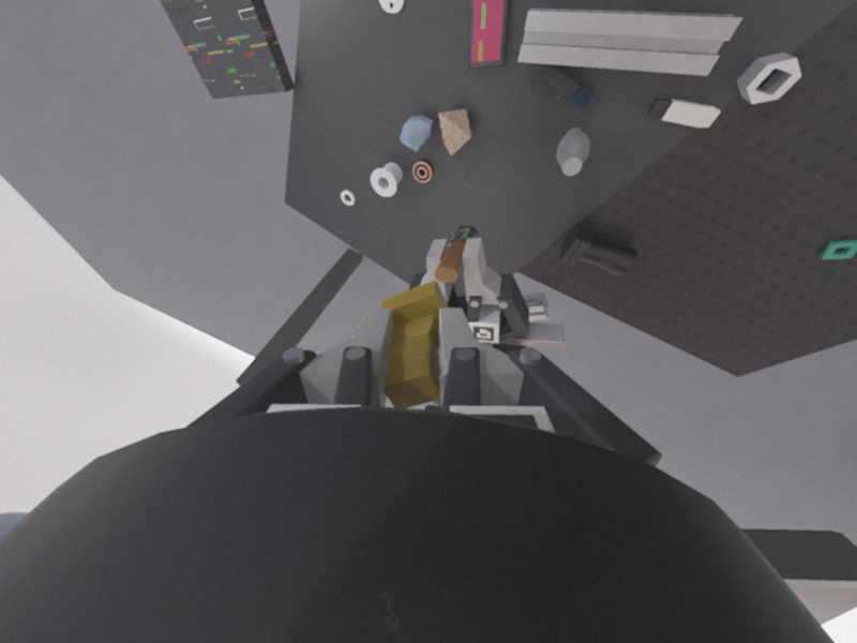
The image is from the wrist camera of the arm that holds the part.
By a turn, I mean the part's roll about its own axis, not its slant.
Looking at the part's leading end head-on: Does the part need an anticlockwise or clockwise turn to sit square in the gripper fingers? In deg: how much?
21° anticlockwise

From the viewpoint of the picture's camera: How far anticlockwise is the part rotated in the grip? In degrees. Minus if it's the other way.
+21

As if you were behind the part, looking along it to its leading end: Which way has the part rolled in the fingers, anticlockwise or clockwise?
Anticlockwise
